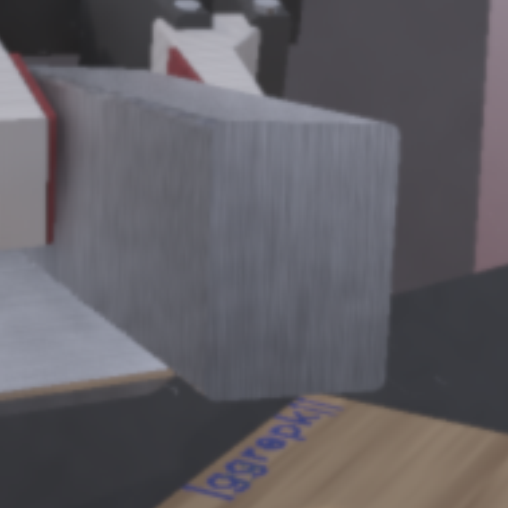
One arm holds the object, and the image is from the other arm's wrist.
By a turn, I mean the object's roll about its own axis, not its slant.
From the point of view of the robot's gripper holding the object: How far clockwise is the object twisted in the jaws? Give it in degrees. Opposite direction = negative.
-5
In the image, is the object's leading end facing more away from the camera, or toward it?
toward
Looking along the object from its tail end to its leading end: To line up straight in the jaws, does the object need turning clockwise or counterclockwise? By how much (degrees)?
clockwise, 5°
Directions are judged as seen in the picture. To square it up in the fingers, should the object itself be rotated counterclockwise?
yes
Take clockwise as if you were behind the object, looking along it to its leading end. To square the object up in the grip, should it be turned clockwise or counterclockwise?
clockwise
